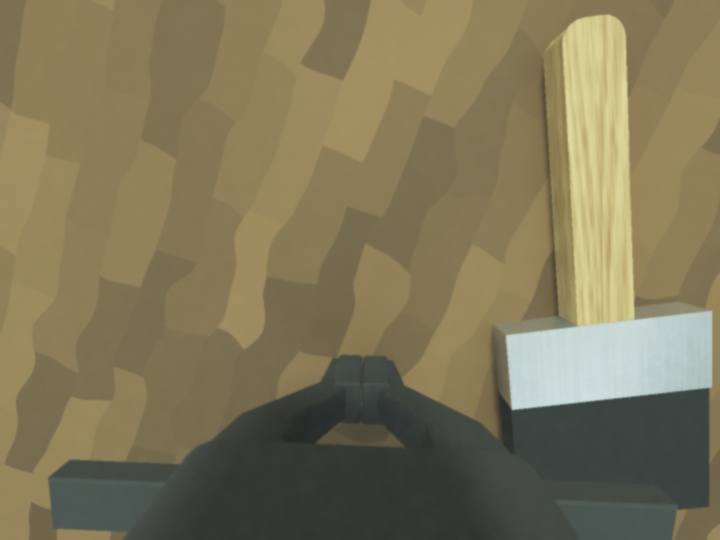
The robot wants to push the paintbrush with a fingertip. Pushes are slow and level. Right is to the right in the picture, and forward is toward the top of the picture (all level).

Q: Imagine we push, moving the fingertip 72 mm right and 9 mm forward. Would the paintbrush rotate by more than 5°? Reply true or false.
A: false
